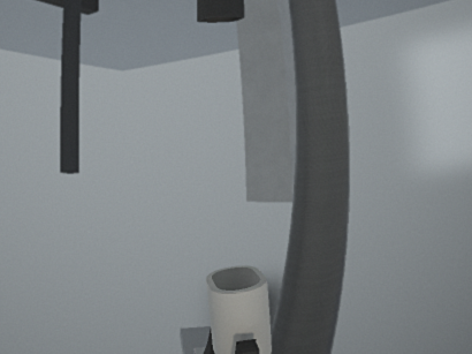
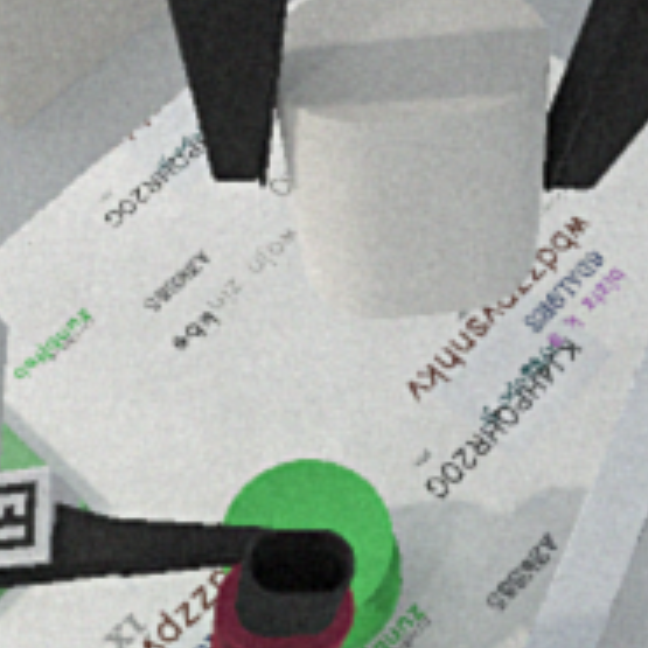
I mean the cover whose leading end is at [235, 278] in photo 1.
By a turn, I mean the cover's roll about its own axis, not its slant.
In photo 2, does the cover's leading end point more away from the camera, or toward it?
away

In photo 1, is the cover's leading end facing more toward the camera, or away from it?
toward

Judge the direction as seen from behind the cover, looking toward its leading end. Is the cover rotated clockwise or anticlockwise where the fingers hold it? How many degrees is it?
clockwise, 1°
